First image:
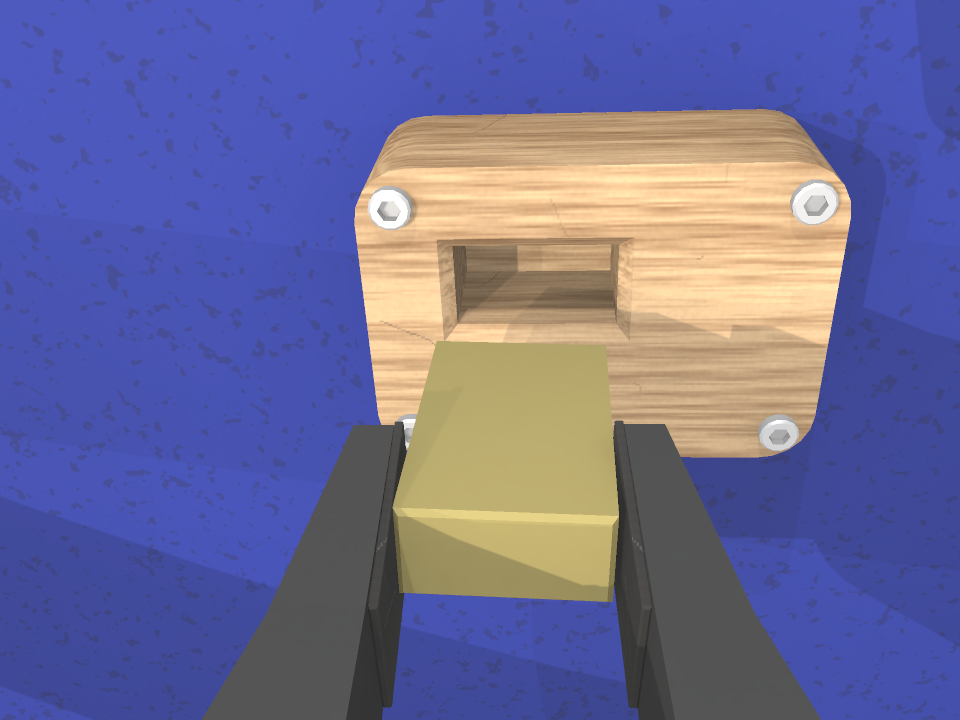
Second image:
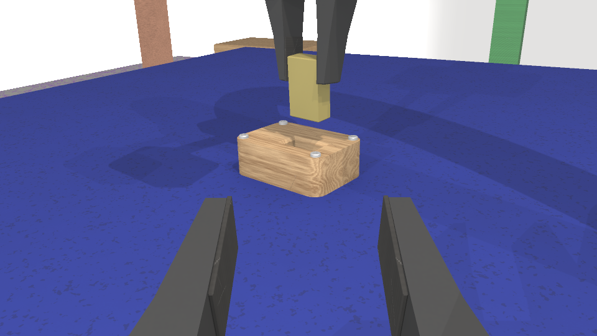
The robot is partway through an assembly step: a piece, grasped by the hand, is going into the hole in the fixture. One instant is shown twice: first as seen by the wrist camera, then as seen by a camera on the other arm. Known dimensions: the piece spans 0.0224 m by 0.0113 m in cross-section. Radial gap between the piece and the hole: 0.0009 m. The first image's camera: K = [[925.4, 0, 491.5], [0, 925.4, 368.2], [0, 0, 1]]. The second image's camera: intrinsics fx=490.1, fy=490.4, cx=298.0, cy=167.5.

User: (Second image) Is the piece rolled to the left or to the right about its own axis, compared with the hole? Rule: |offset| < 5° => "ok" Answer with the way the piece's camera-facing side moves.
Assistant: ok
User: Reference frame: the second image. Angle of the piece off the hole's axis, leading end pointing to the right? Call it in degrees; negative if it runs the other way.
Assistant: 1
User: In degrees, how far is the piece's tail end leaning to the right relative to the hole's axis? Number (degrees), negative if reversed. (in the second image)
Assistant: -1
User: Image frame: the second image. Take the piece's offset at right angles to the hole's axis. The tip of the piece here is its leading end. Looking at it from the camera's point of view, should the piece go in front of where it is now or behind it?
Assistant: front
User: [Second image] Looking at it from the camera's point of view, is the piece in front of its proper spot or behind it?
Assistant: behind
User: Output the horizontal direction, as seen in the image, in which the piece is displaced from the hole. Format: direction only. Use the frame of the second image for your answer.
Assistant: right
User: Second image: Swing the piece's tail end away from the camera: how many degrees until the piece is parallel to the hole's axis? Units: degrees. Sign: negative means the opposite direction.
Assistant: 3
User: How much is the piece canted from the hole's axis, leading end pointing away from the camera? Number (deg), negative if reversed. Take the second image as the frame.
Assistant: 3
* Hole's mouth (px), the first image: (535, 291)
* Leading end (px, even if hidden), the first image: (520, 377)
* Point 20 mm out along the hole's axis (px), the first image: (532, 363)
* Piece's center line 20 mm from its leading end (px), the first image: (513, 462)
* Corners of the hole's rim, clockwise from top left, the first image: (451, 252), (620, 250), (616, 330), (456, 330)
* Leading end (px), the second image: (310, 117)
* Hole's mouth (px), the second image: (303, 143)
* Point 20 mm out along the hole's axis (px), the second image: (302, 111)
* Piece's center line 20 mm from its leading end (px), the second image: (309, 85)
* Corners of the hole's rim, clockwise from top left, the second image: (281, 142), (294, 136), (325, 144), (312, 149)
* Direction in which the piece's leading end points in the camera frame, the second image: [0.04, 0.91, 0.41]
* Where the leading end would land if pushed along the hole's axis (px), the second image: (310, 141)
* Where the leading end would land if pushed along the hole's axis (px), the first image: (524, 321)
